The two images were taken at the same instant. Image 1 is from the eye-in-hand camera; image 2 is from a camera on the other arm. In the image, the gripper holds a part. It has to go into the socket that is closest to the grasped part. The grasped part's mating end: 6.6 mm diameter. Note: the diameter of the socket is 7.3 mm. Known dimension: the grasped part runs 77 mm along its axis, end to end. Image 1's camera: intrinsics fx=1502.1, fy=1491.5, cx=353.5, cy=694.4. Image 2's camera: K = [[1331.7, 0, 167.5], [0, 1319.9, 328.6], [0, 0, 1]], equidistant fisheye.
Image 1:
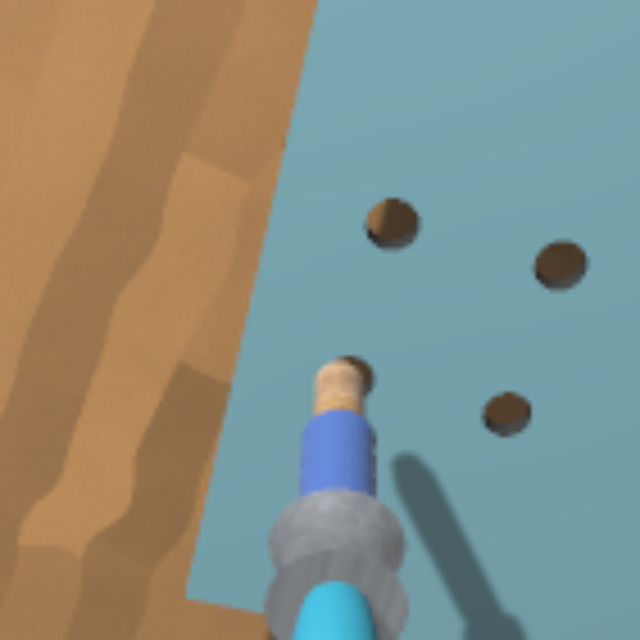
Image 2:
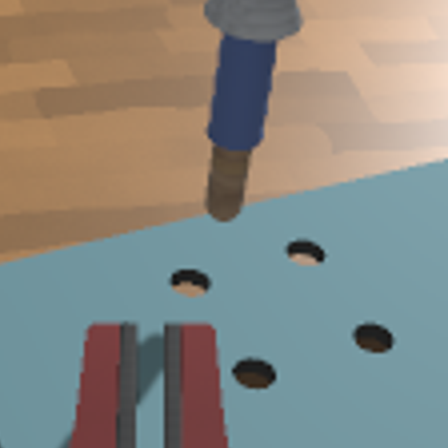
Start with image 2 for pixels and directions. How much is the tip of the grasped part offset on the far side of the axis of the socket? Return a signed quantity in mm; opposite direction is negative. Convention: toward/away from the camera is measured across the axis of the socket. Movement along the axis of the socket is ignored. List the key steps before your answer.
Image 2: tip at (222, 213), socket at (190, 282)
Image 1: tip at (339, 376), socket at (349, 379)
Let g be the gap along the axis, d the offset away from image 2's camera, and s the offset to the right in image 2
s ≈ 3.7 mm
In image 2 it looks 12.7 mm out along the axis: 0.74 g + 0.67 d - 0.01 s = 12.7
In image 1 it looks -0.3 mm out along the axis: 0.47 g - 0.64 d - 0.61 s = -0.3
Solving: g = 12.0 mm, d = 5.8 mm
Answer: +5.8
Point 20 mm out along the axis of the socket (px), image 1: (349, 451)
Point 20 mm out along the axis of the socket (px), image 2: (203, 194)
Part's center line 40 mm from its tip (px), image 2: (252, 18)
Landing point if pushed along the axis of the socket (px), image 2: (214, 264)
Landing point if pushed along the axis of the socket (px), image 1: (340, 336)
